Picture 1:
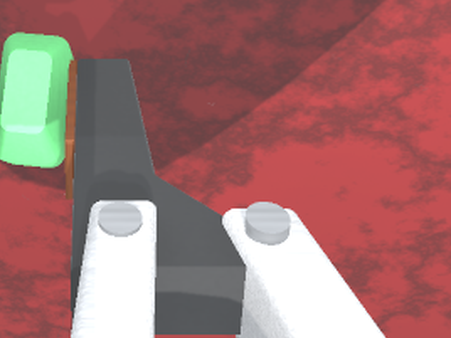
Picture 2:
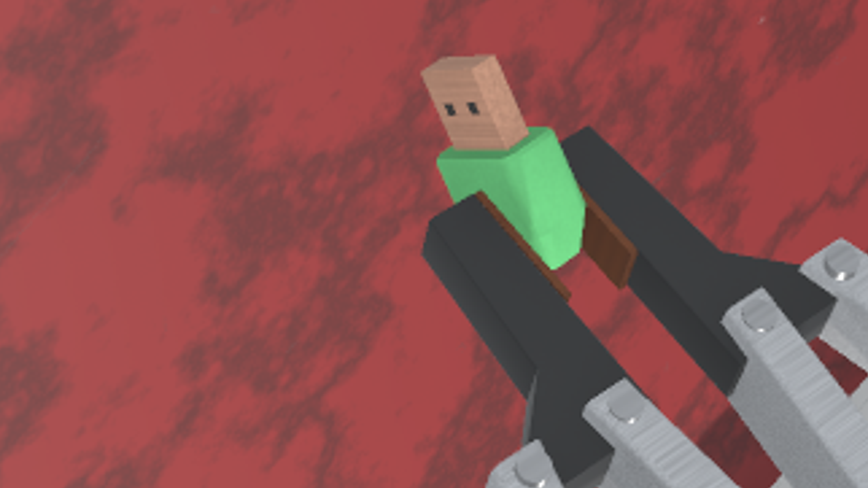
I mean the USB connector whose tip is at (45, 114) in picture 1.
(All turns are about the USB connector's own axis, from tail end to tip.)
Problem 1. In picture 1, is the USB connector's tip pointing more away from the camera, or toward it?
away

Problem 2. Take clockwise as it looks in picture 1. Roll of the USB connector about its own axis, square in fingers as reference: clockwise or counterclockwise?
clockwise

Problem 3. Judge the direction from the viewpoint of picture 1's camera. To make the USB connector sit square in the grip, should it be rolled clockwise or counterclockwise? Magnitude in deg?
5° counterclockwise

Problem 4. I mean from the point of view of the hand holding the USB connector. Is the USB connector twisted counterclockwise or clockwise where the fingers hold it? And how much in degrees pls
5° clockwise

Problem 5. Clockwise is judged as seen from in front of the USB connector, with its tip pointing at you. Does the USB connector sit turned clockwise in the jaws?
no
